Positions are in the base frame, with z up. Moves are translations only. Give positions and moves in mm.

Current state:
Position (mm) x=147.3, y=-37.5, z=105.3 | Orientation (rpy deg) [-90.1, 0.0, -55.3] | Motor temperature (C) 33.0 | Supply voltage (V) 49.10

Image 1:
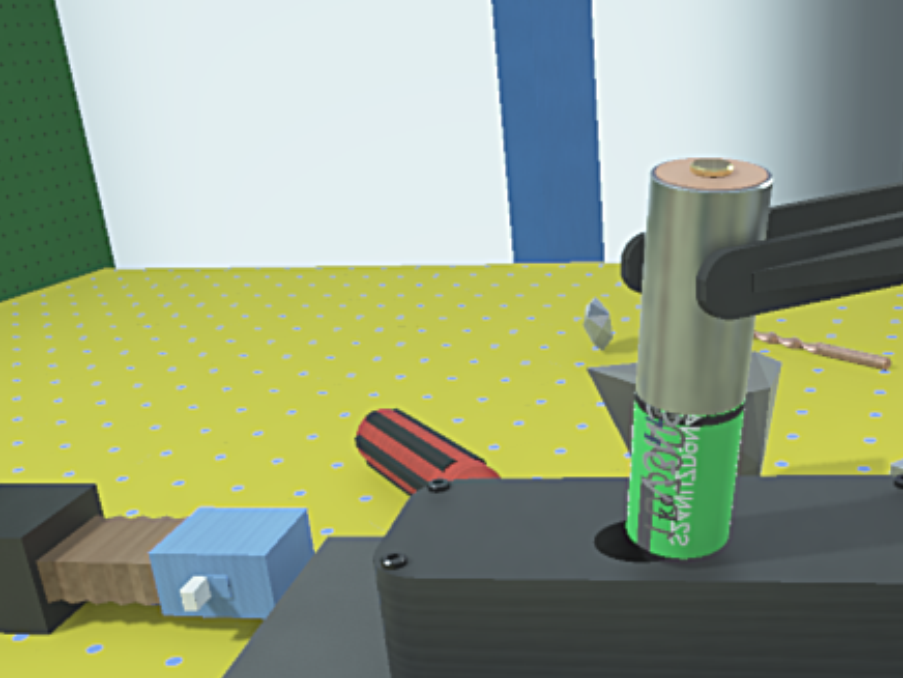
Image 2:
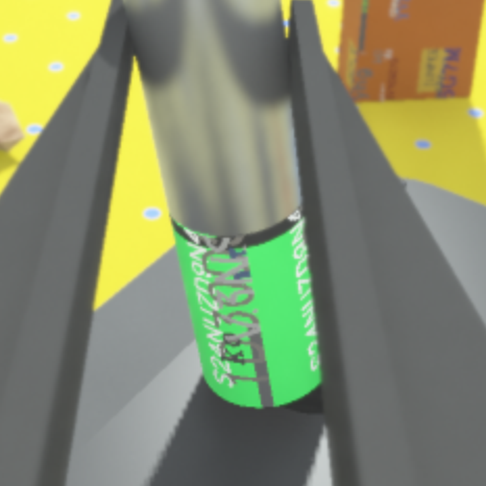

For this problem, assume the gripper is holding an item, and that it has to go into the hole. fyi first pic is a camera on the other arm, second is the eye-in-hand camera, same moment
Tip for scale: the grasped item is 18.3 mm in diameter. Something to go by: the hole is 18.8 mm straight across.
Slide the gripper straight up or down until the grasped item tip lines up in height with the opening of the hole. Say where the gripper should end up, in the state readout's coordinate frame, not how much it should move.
x=147.3, y=-37.5, z=101.6
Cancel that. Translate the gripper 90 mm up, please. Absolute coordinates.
x=147.3, y=-37.5, z=195.3
